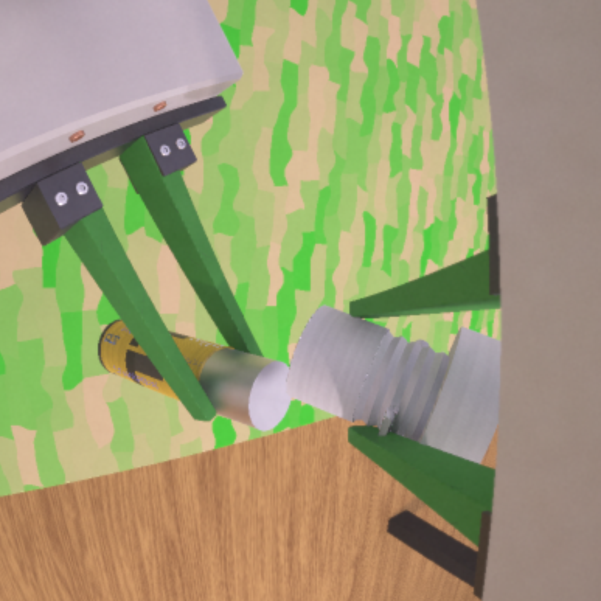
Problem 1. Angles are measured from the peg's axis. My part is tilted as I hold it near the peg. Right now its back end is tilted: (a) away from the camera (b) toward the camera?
a

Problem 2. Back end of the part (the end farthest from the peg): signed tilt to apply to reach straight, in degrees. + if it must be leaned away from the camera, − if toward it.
-18°

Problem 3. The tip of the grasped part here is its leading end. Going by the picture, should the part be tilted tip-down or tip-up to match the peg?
tip-down

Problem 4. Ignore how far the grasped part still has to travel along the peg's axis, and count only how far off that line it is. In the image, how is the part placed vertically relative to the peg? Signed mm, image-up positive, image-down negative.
+19 mm
